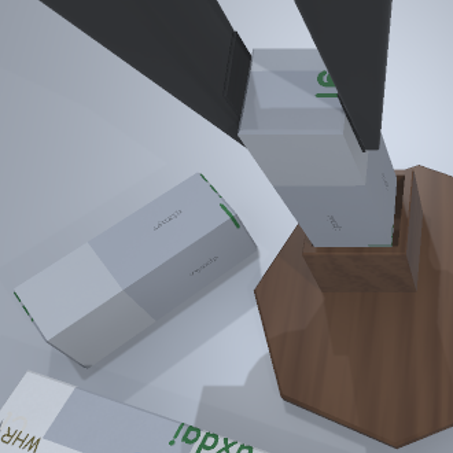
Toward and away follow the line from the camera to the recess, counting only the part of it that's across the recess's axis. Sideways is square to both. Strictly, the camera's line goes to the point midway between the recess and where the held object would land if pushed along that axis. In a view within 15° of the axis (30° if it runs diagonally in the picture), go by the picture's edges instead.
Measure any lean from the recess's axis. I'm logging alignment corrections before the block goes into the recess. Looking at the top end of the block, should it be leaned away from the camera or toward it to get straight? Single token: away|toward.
away

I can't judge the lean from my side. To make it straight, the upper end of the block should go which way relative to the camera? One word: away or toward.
away

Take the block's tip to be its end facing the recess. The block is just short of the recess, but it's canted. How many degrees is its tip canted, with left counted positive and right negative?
-3.0°

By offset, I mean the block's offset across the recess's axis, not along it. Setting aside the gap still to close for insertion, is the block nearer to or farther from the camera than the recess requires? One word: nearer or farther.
nearer

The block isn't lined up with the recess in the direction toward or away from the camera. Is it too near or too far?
Too near

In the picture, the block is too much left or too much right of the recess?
Too much left
